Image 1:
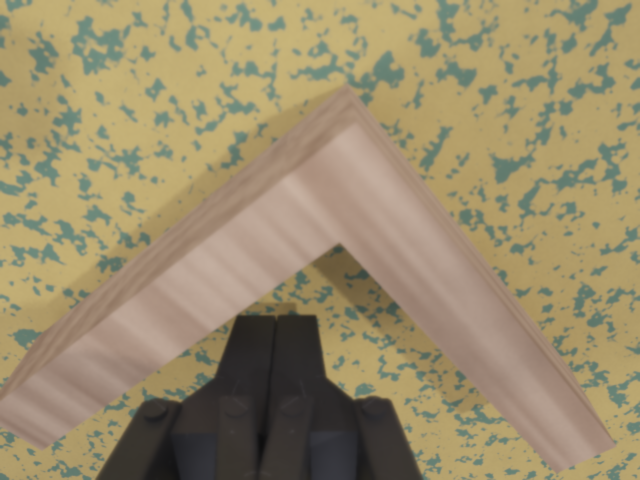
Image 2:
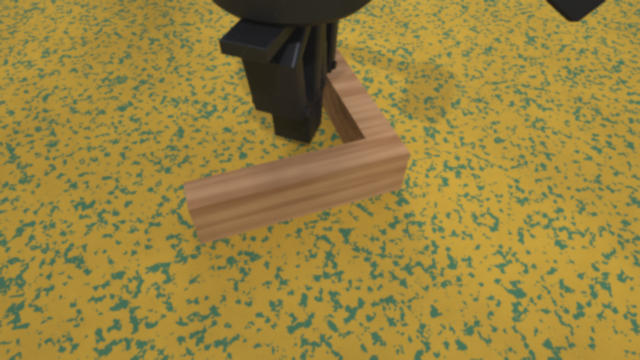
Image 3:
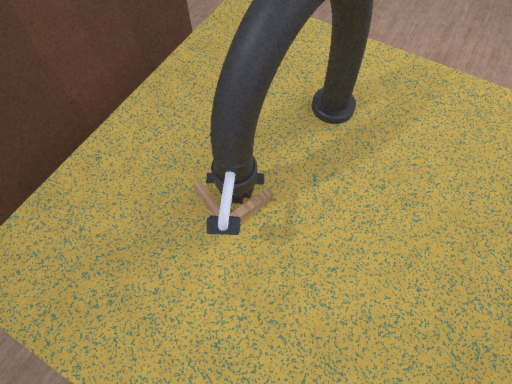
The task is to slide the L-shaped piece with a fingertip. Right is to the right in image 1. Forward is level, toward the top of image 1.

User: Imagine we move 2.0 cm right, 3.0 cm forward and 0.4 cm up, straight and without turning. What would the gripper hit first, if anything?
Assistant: The L-shaped piece
